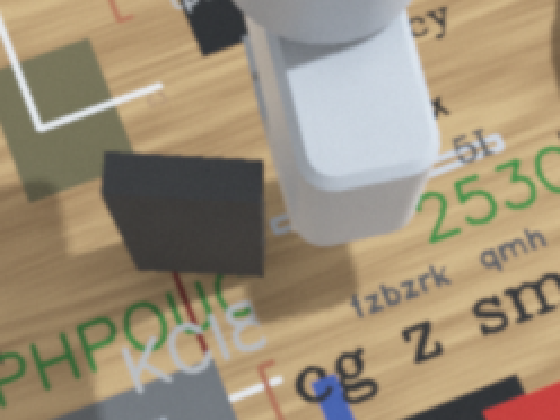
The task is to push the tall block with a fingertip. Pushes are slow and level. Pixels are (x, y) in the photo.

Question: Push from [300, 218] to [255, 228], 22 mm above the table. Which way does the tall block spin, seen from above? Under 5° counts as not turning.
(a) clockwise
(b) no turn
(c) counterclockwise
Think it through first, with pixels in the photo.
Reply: In the photo, it goes mostly left.
The center of mass is at [193, 221]. Projected to the push's height, it's at [197, 240].
The push's line passes through the center of mass.
Pushing left, through the center of mass, slides it with almost no turn.
Answer: b
